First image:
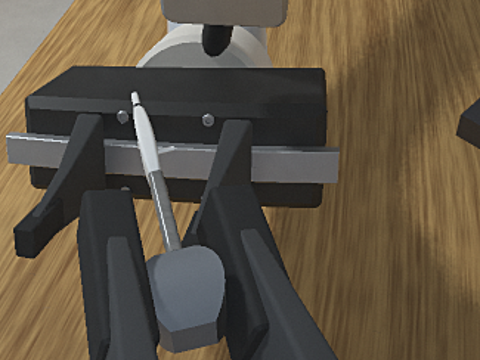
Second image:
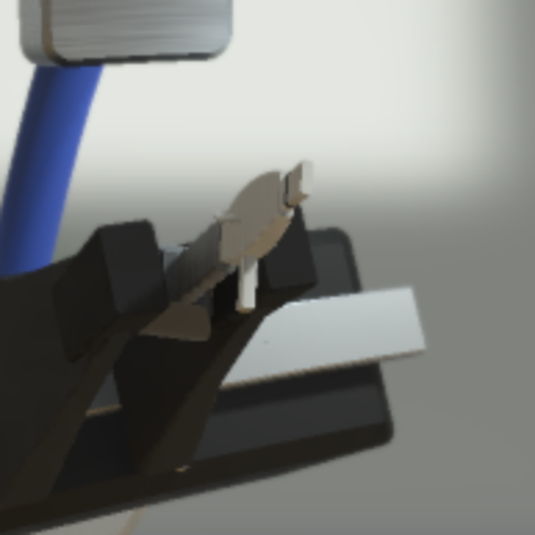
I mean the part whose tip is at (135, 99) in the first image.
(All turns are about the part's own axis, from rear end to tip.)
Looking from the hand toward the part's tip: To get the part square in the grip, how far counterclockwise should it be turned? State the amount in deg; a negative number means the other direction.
-17
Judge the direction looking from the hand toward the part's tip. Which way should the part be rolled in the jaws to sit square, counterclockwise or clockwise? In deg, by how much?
17 deg clockwise
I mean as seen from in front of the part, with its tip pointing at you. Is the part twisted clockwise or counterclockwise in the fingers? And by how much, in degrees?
17 deg clockwise
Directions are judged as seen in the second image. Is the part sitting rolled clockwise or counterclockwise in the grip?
clockwise
